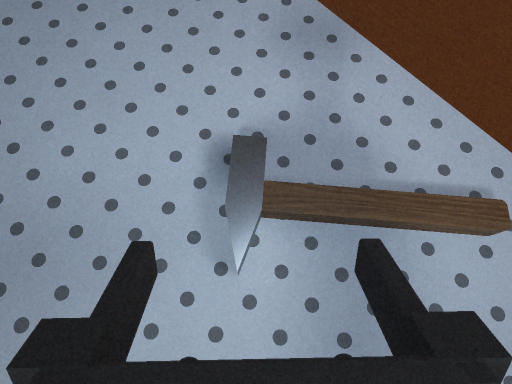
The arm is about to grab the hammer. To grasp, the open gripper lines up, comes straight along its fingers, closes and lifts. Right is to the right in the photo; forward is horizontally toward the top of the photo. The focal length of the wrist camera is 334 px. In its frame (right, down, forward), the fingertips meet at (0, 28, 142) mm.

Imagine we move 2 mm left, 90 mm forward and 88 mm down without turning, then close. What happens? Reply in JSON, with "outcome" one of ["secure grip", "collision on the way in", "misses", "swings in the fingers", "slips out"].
{"outcome": "misses"}

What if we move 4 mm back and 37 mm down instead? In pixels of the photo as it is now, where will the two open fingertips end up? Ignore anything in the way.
(173, 277) and (335, 274)

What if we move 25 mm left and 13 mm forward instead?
(100, 227) and (296, 225)

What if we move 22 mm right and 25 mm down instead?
(214, 266) and (385, 264)

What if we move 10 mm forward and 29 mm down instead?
(172, 247) and (337, 246)
